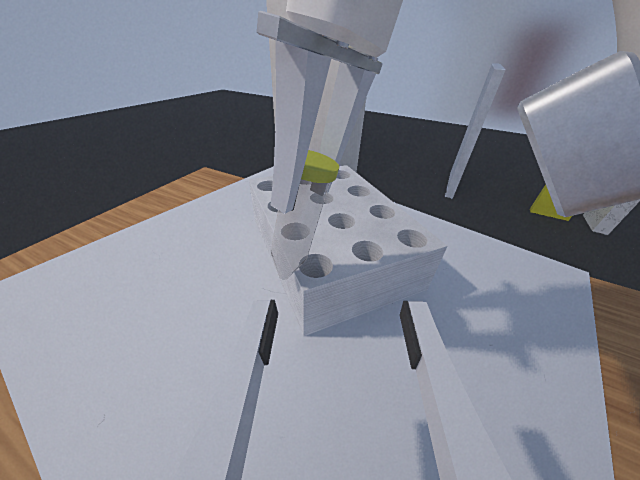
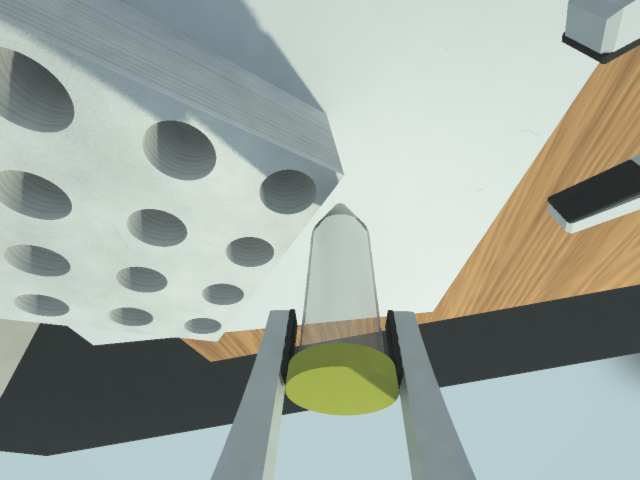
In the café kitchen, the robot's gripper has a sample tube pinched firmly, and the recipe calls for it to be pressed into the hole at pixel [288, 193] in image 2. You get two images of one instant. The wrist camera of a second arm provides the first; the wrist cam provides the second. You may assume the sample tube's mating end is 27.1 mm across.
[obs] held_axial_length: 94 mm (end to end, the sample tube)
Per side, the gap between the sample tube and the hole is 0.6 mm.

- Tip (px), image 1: [283, 276]
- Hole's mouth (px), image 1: [315, 265]
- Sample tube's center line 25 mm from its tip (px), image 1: [289, 252]
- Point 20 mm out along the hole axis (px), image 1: [316, 246]
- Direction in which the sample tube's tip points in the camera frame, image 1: [-0.25, 0.79, 0.56]
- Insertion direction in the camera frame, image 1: [-0.04, 0.78, 0.63]
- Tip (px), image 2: [340, 208]
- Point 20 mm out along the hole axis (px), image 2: [290, 222]
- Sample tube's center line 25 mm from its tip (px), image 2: [340, 238]
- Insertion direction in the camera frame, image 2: [-0.12, -0.75, 0.65]
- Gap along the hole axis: 1 mm
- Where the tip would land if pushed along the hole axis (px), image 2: [339, 207]
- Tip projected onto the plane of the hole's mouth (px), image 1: [283, 277]

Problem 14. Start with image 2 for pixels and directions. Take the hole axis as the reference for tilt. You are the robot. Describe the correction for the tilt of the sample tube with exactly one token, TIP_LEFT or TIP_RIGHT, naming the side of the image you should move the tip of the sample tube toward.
TIP_LEFT

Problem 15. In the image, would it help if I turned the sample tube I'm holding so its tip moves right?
No

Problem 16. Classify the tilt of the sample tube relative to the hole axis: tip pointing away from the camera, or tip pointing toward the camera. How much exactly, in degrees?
10 deg away

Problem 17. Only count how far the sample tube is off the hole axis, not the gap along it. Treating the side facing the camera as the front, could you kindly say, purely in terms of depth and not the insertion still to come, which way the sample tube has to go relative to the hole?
Toward the front

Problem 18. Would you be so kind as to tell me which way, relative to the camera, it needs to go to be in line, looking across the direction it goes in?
Toward the camera
